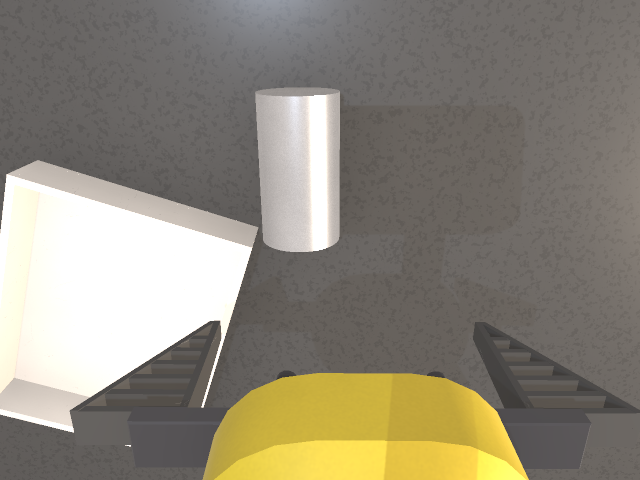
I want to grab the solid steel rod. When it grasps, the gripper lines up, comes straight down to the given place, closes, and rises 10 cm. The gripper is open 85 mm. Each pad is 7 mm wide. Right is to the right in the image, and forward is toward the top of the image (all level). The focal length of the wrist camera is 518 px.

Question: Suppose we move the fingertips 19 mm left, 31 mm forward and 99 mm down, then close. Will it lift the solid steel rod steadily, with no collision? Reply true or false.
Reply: true

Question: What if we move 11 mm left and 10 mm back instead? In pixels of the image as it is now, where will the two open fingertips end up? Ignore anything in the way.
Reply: [190, 355] and [438, 356]

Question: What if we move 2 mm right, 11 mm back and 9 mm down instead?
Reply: [234, 341] and [470, 342]

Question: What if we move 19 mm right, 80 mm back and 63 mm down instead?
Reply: [291, 399] and [459, 400]

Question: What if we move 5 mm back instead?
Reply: [222, 343] and [472, 344]

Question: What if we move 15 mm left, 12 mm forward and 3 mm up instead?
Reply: [171, 302] and [435, 303]

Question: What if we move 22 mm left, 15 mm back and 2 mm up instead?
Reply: [158, 369] and [407, 370]
